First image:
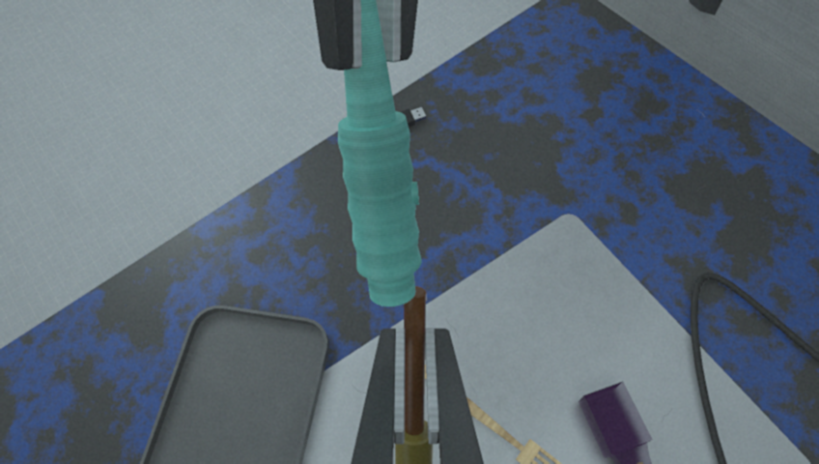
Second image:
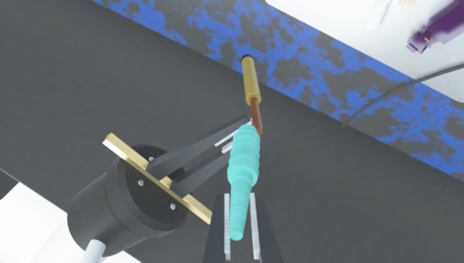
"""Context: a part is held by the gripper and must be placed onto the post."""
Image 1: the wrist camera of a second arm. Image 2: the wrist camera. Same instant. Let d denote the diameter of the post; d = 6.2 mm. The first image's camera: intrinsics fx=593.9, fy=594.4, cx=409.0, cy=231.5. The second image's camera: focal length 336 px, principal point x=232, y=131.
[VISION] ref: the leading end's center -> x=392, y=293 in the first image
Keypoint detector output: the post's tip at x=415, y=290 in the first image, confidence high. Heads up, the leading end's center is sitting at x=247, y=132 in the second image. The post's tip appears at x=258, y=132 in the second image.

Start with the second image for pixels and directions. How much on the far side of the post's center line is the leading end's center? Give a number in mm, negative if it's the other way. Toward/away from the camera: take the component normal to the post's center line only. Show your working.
The second image: leading end at x=247, y=132, post at x=258, y=132
The first image: leading end at x=392, y=293, post at x=415, y=290
Let g be the gap along the axis, d the offset away from the second image's camera, and s the offset to the right in the second image
s ≈ -7.2 mm
In the second image it looks -1.4 mm out along the axis: 0.53 g + 0.85 d + 0.03 s = -1.4
In the first image it looks -0.9 mm out along the axis: 0.87 g - 0.26 d + 0.41 s = -0.9
Solving: g = 1.6 mm, d = -2.4 mm
Final answer: -2.4

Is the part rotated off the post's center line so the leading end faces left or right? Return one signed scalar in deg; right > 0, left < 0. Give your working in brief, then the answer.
Leading end at x=247, y=132
50 mm back along its center line: x=242, y=179
If it were straight, that would be at x=252, y=182
The difference has a component of 10.0 px left
At about 1.91 px/mm, that's 10.0 / 1.91 = 5.2 mm
Its tail end leans asin(5.2 / 50) = 6° that way, so its leading end points right
Final answer: 6

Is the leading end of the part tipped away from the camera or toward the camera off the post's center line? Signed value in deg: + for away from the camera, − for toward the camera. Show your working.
Leading end at x=247, y=132
50 mm back along its center line: x=242, y=179
If it were straight, that would be at x=252, y=182
The difference has a component of 2.9 px toward the camera
At about 1.49 px/mm, that's 2.9 / 1.49 = 1.9 mm
Its tail end leans asin(1.9 / 50) = 2° that way, so its leading end points away from the camera
Final answer: 2
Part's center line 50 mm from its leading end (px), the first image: x=370, y=111
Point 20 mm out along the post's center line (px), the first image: x=415, y=223
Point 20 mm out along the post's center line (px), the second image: x=261, y=149
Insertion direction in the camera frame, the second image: [-0.01, -0.52, 0.86]
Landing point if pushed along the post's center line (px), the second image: x=247, y=131
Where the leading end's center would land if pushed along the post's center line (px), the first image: x=392, y=299
